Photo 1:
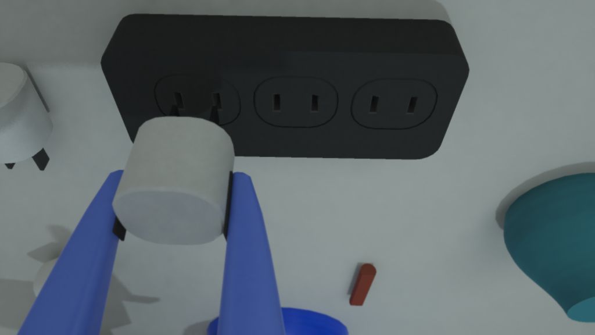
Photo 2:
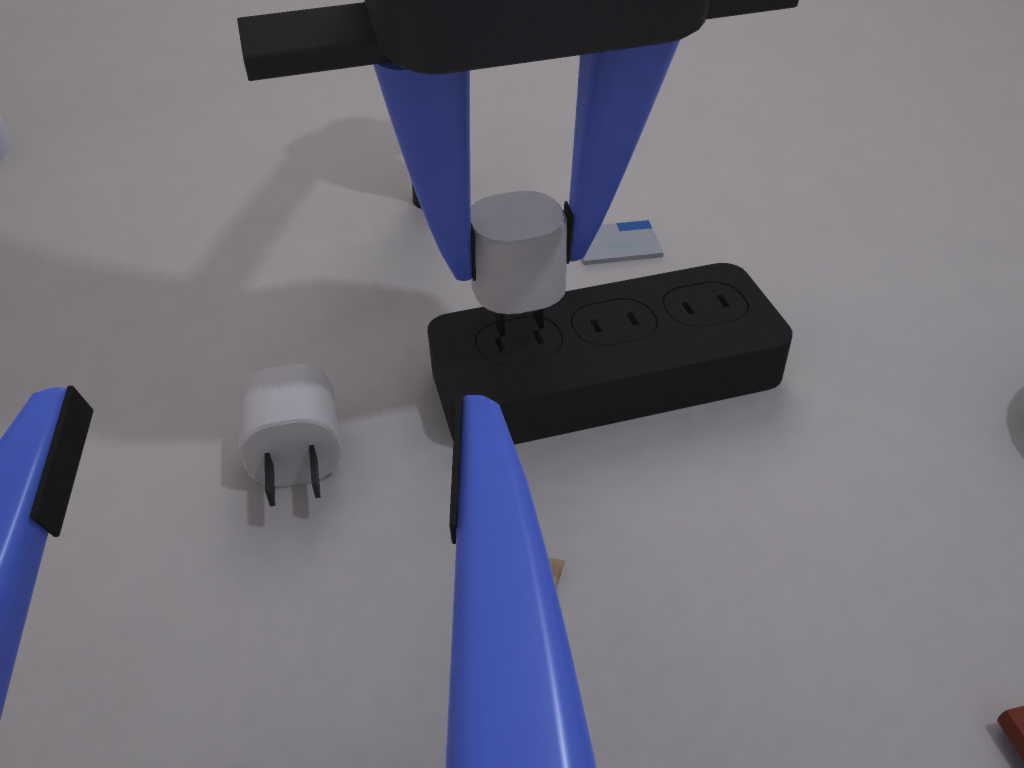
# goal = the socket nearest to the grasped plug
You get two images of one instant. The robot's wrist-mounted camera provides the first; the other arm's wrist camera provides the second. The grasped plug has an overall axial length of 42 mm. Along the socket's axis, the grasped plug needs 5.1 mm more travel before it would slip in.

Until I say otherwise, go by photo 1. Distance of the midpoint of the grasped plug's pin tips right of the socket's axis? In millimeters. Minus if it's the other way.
0.2

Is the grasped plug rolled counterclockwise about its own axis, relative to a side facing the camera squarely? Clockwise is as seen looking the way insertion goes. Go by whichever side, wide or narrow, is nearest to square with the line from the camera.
Yes

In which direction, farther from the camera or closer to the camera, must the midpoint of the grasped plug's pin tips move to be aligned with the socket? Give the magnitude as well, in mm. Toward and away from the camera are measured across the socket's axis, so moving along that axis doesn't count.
Farther, 0.1 mm

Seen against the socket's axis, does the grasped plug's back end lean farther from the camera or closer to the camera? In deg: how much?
0°
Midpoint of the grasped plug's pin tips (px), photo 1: (196, 112)
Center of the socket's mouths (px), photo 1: (198, 101)
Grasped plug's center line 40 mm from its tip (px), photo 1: (171, 215)
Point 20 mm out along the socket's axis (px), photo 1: (187, 145)
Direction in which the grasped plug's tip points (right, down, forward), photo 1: [0.01, -0.76, 0.64]
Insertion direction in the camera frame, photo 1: [0.01, -0.76, 0.64]
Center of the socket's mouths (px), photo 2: (519, 339)
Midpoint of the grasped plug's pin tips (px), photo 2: (519, 327)
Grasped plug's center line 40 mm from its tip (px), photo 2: (516, 219)
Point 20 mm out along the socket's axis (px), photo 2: (517, 289)
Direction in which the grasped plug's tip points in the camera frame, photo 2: [0.03, 0.73, 0.68]
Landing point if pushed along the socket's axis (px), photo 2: (519, 339)
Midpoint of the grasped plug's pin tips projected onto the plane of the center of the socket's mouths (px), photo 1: (198, 101)

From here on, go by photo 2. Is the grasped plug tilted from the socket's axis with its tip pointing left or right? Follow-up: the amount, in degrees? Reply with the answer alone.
0°
